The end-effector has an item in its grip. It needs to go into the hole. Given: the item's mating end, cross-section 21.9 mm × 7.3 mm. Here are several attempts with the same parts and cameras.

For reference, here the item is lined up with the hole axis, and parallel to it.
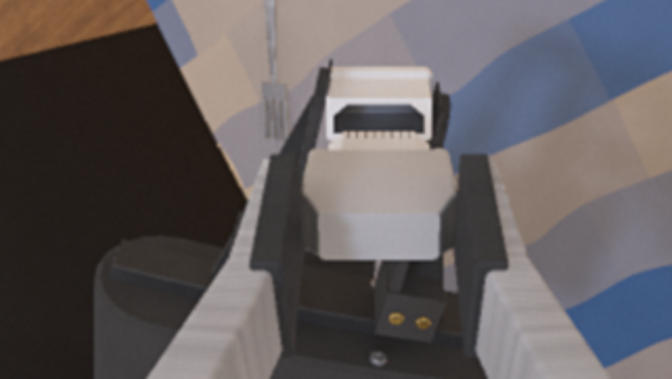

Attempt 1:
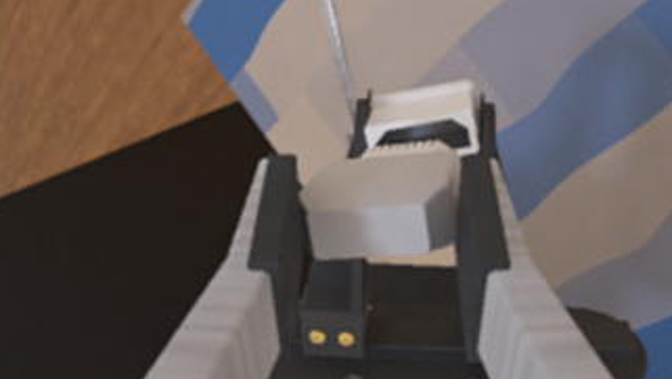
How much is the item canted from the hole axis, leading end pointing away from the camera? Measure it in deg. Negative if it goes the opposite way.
1

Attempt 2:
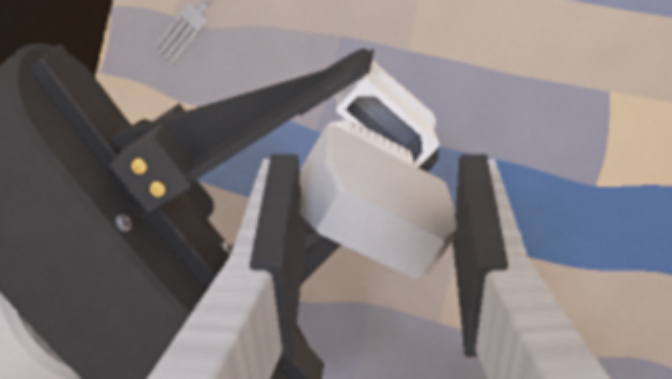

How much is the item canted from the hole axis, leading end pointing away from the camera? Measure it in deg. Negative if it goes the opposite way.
-2

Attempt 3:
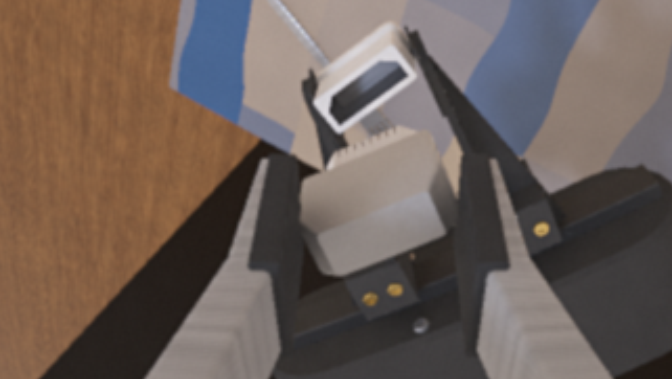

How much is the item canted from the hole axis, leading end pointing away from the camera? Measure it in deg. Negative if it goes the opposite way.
2

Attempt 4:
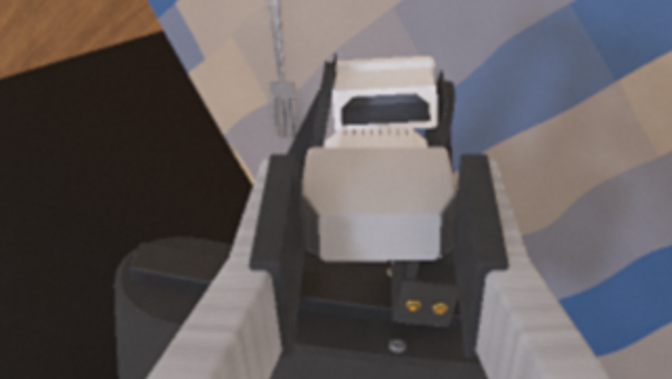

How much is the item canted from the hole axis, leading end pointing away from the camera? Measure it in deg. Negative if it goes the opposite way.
-1

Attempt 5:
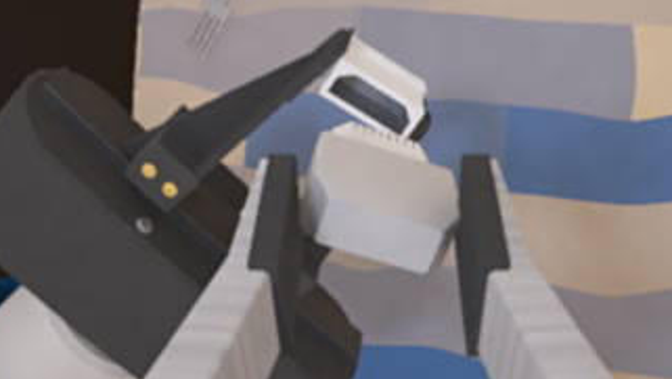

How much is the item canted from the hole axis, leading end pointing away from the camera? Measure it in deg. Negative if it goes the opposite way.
0

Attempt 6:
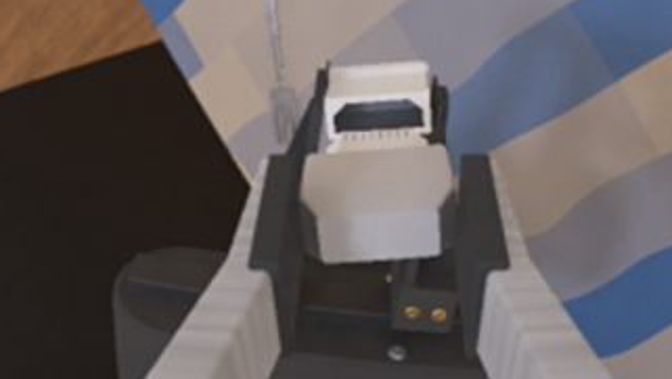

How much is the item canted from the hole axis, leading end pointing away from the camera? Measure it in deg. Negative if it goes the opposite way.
0

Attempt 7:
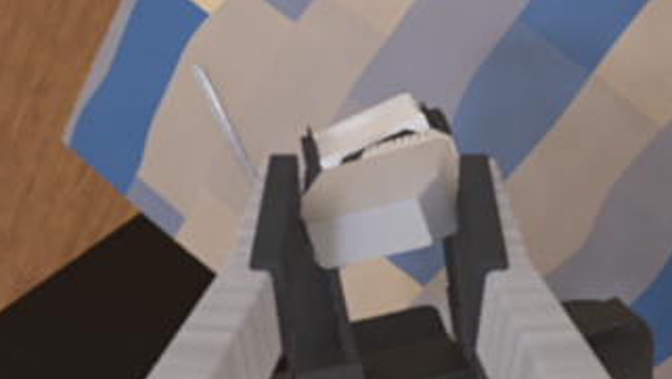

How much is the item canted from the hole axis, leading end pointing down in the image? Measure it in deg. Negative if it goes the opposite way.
-8
